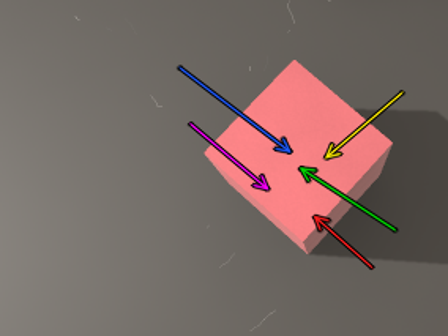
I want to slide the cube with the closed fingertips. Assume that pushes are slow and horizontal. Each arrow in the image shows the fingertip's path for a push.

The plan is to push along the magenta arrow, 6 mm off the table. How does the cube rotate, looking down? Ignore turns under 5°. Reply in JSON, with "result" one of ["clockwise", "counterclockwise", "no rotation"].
{"result": "counterclockwise"}
